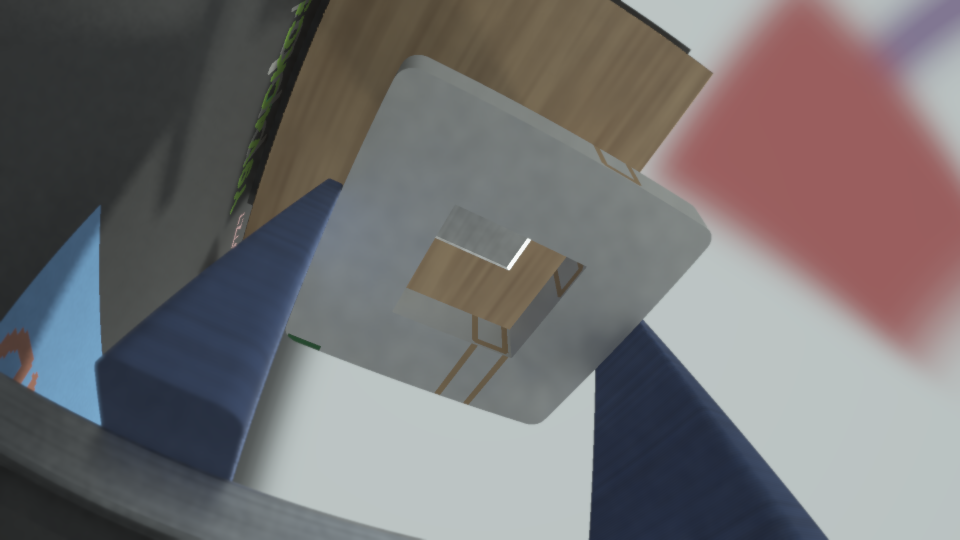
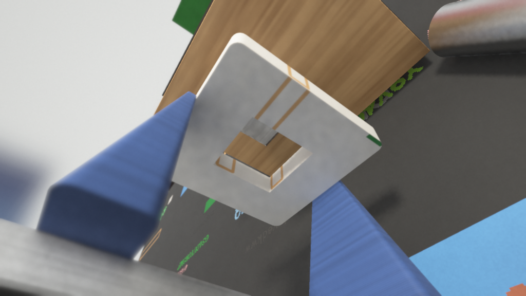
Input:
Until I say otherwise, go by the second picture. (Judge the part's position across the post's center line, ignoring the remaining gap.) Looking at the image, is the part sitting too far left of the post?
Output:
No
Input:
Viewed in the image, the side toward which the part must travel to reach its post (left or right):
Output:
Left
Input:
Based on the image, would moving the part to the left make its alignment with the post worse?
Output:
No
